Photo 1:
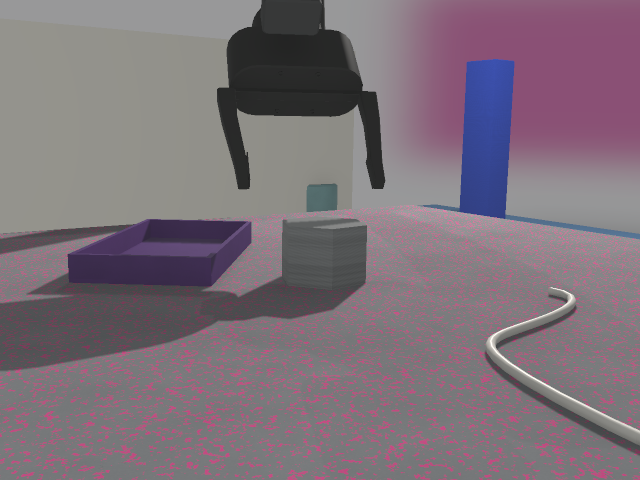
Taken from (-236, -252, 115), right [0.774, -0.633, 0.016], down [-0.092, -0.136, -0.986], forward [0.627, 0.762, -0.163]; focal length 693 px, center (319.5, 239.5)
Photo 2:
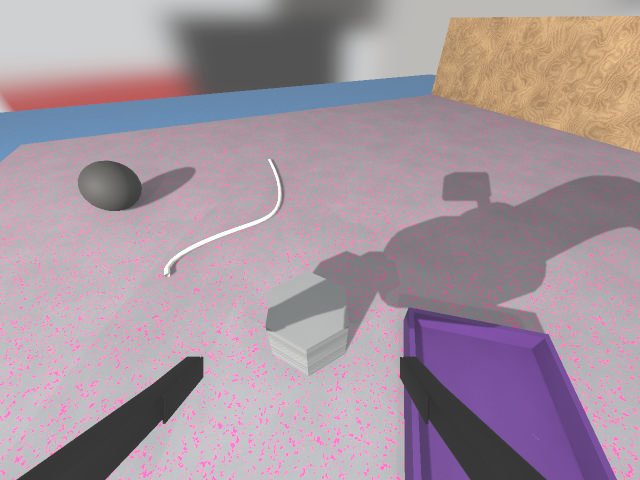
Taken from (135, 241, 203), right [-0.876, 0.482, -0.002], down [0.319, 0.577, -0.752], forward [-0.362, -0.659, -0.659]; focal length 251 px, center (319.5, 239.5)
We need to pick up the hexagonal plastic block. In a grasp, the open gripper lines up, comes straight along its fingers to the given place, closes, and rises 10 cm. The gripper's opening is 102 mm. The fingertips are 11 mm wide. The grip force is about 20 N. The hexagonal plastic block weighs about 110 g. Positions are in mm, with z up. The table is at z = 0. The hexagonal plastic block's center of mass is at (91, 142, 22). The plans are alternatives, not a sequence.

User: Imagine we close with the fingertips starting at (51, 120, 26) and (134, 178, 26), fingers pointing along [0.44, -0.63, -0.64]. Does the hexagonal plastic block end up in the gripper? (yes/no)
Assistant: yes

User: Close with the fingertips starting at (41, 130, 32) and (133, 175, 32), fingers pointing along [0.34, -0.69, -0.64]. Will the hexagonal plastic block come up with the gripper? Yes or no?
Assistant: Yes

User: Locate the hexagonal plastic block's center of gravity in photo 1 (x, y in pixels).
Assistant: (323, 251)
